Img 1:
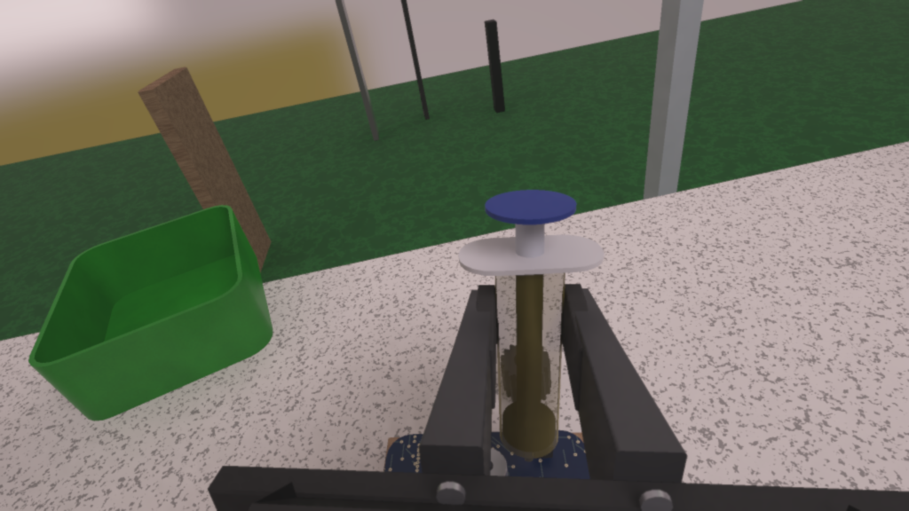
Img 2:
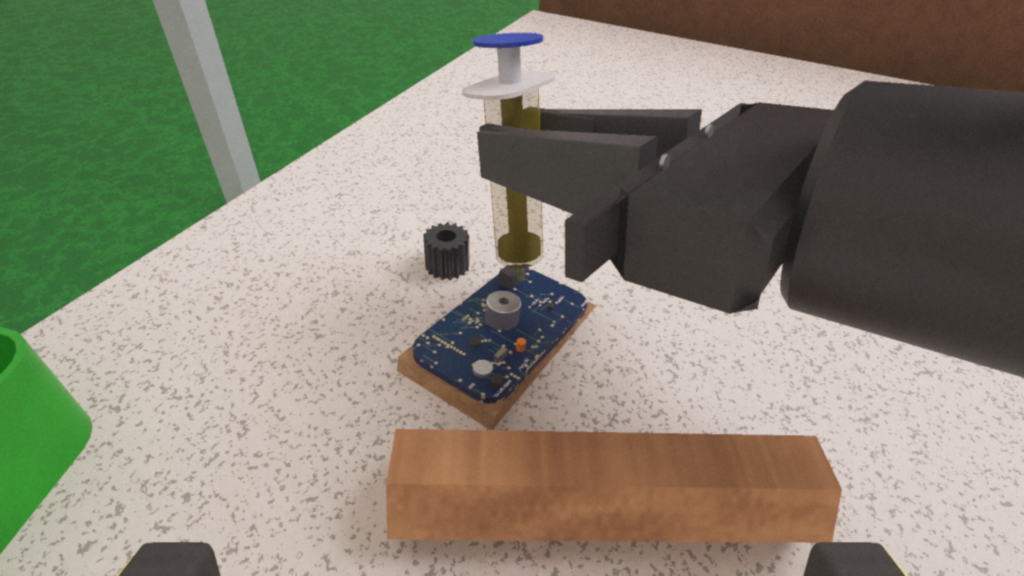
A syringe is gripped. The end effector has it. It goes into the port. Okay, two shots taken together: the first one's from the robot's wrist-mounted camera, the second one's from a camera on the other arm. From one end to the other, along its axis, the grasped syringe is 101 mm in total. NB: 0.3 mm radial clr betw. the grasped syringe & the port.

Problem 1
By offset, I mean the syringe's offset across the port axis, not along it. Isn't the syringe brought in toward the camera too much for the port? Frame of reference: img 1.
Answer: No

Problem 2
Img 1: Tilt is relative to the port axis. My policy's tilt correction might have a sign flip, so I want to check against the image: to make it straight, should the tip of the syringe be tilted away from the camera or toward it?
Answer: The tip should be tilted away from the camera.

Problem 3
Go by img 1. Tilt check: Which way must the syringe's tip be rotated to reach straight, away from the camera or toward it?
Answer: The tip must be rotated 11° away from the camera.

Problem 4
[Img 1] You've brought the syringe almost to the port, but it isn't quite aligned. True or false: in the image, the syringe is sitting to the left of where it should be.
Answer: False
